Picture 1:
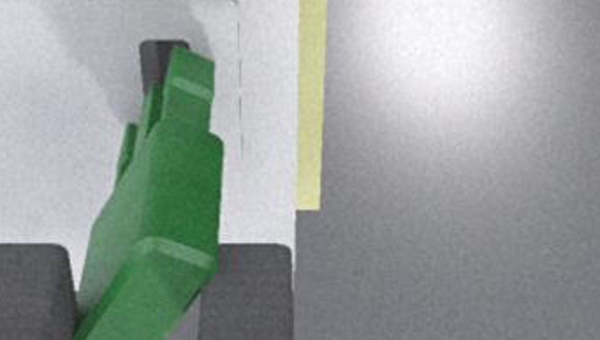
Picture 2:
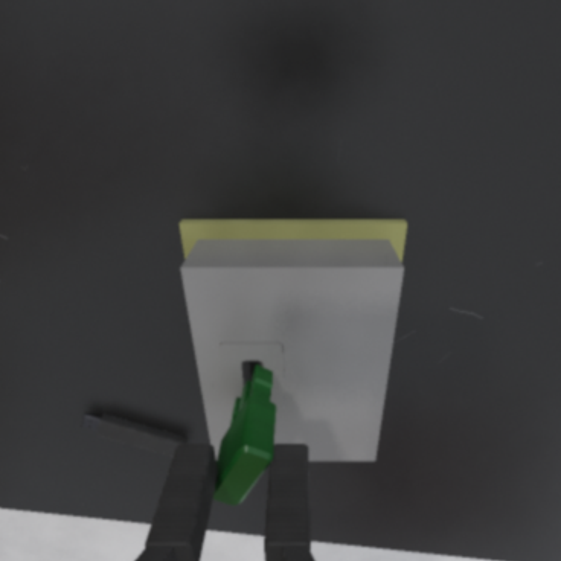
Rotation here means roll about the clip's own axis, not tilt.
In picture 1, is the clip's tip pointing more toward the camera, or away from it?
away
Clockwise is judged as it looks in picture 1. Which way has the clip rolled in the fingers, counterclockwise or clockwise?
clockwise
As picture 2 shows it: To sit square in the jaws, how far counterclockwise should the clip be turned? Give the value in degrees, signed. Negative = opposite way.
29
